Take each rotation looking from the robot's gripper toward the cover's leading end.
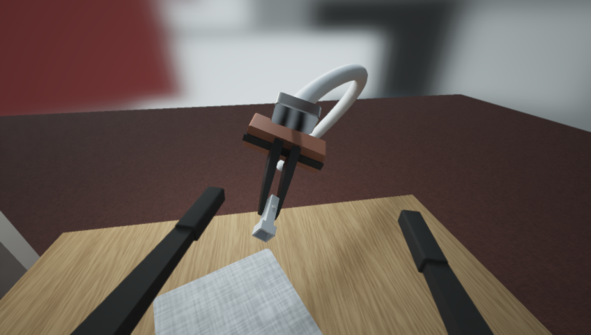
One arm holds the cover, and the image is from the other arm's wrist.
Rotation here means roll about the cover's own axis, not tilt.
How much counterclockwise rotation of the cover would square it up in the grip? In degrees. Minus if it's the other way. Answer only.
-15

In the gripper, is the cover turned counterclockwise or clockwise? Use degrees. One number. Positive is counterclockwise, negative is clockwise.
+15
